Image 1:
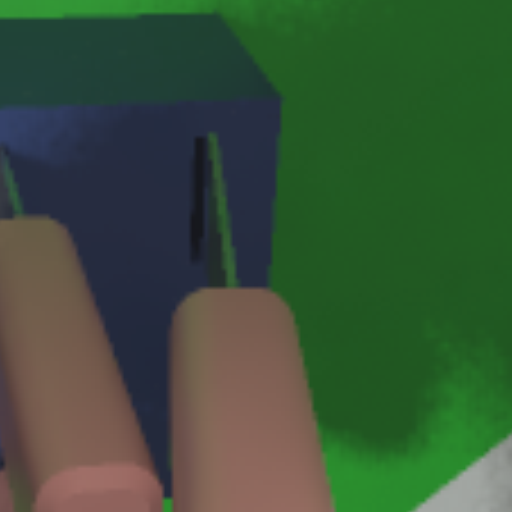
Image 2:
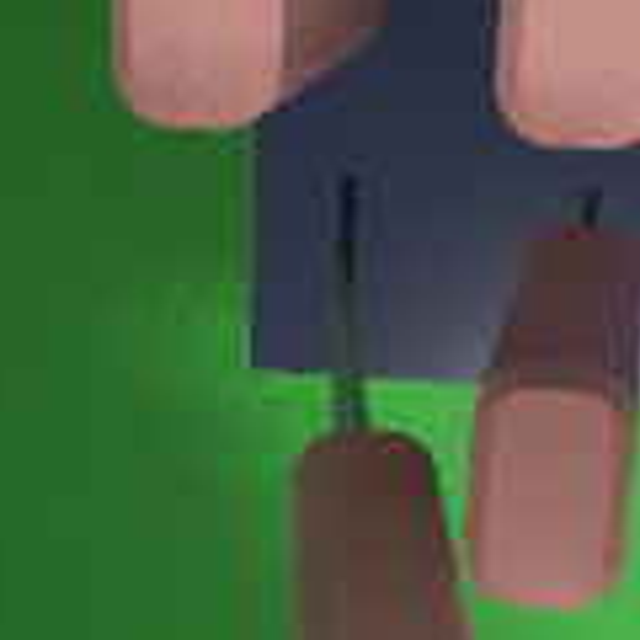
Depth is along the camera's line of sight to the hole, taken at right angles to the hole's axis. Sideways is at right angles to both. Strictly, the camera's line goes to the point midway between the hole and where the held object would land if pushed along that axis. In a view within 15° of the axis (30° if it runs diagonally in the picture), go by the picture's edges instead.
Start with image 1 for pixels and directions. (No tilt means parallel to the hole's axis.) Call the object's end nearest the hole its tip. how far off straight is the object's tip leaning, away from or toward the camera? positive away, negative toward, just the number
+9°
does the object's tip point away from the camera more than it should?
yes
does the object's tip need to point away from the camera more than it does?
no
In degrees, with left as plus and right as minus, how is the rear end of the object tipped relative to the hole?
+7°
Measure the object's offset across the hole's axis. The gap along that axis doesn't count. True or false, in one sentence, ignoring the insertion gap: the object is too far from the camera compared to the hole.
False, it is not too far from the camera.
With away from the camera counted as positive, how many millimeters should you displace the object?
6 mm
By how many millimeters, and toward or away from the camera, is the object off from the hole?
6 mm toward the camera.
